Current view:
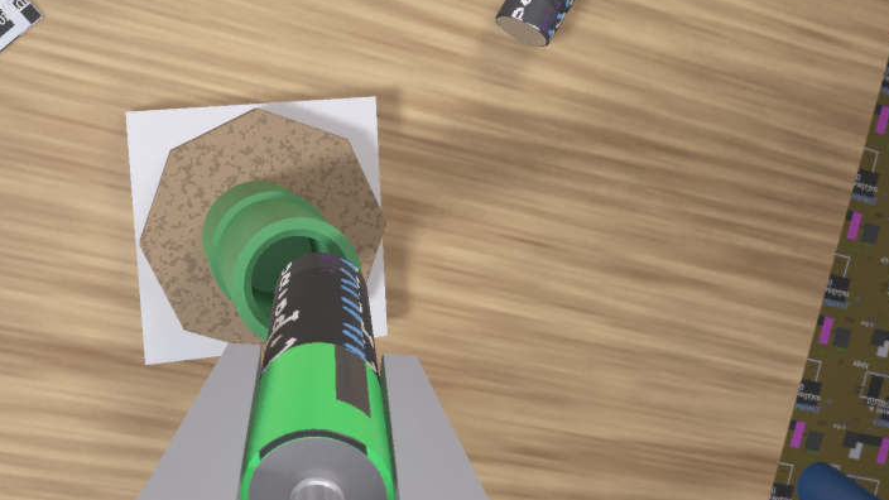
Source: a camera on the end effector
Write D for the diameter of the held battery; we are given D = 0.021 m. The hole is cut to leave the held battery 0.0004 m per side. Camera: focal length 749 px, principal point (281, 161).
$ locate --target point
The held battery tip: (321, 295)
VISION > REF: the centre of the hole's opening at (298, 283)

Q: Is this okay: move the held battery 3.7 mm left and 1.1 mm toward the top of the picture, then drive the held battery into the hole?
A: No. Tilt the held battery's back end 14 deg right and 8 deg toward the top of the picture, pivoting on its leading end. Then make that move, and slide it straight in.
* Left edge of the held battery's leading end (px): (275, 293)
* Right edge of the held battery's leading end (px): (367, 297)
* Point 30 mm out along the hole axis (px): (329, 319)
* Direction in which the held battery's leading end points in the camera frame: [0.06, -0.22, 0.97]
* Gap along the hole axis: 8.1 mm
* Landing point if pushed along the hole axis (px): (313, 286)
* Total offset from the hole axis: 3.8 mm
